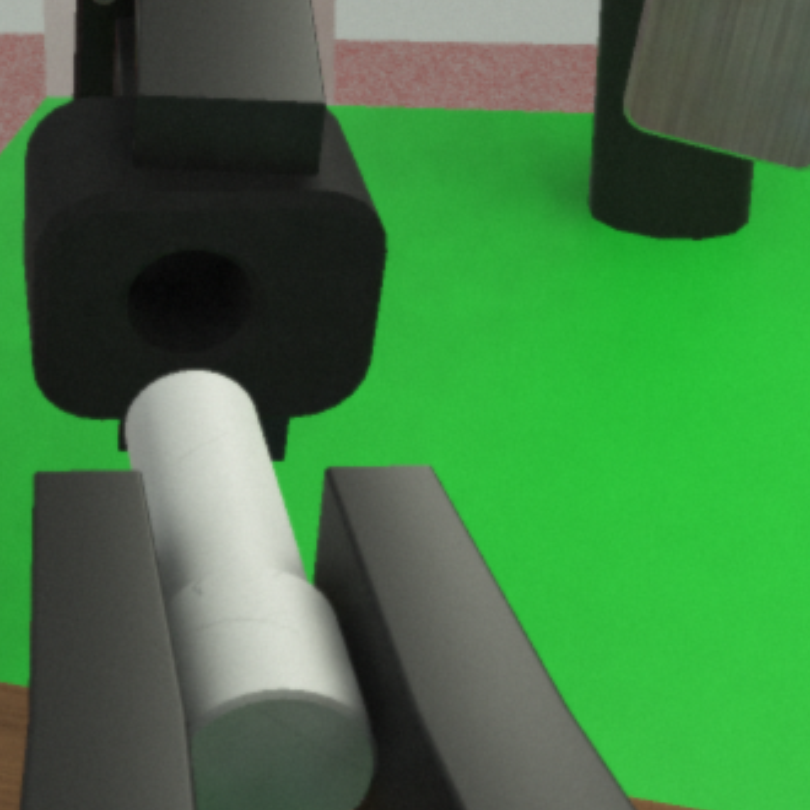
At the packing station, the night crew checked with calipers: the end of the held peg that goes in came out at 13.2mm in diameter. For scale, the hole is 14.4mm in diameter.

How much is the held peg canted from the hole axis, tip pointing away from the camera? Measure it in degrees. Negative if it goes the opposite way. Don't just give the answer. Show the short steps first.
Tip at (190, 426)
30 mm back along its center line: (240, 630)
If it were straight, that would be at (237, 652)
The difference has a component of 19.7 px closer to the camera
At about 8.43 px/mm, that's 19.7 / 8.43 = 2.3 mm
Its back end leans asin(2.3 / 30) = 4° that way, so its tip points farther from the camera
=> 4

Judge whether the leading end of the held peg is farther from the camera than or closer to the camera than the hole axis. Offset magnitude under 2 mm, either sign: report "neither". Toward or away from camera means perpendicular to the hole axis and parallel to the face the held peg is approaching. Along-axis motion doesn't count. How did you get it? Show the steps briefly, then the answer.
Tip at (190, 426), hole at (190, 309)
Gap along the axis ≈ 25.1 mm
Pushed straight in, it lands at (161, 284)
Its miss has a component of 30.8 px closer to the camera
Scale that way ≈ 7.2 px/mm
Offset = 30.8 / 7.2 = 4.3 mm
=> Closer

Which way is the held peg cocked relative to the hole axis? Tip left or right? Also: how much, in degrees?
Left, 1 deg

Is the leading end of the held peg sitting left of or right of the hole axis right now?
Left

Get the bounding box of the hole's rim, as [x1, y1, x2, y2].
[127, 257, 254, 359]

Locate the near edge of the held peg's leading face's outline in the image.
(178, 372)

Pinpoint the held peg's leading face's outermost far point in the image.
(202, 478)

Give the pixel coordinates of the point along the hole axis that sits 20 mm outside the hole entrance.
(216, 421)

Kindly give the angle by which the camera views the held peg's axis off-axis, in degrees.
36 deg

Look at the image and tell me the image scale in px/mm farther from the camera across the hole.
7.1

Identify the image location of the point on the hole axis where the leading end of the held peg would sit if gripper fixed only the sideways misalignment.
(223, 453)
